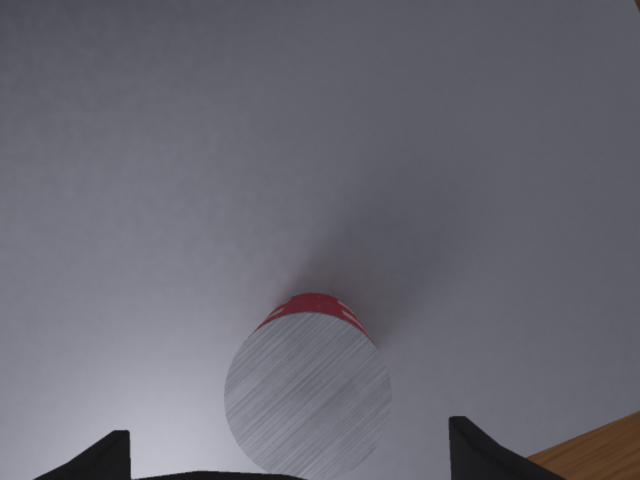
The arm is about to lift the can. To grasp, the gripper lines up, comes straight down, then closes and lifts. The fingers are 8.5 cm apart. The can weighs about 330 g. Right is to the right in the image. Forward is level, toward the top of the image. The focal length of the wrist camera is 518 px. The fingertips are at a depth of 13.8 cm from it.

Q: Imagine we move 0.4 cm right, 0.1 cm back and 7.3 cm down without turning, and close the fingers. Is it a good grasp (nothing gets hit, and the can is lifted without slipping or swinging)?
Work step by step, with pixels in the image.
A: Open fingertips: [205, 401] and [415, 392]
Their height above the table: 11.4 cm
Way in: clear.
The fingers overlap it by 0.8 cm from their tips.
Width at the pads: 6.5 cm
Once gripped, the pads press on it head-on.
Weight: about 330 g
Center of mass: [310, 365], 0.2 cm horizontally from the middle of where it's gripped
The pads can hold that.
Answer: Yes.

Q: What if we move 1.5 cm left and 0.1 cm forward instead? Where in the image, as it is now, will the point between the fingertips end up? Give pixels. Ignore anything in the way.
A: [235, 460]

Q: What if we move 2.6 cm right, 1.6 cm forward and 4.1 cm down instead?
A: [372, 370]

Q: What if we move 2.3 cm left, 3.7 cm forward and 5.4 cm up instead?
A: [131, 368]

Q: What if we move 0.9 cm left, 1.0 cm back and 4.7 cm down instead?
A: [272, 441]

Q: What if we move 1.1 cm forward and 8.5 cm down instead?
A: [301, 360]

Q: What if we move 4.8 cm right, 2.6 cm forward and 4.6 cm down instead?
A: [431, 339]

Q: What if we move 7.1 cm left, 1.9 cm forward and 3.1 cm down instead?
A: [81, 366]
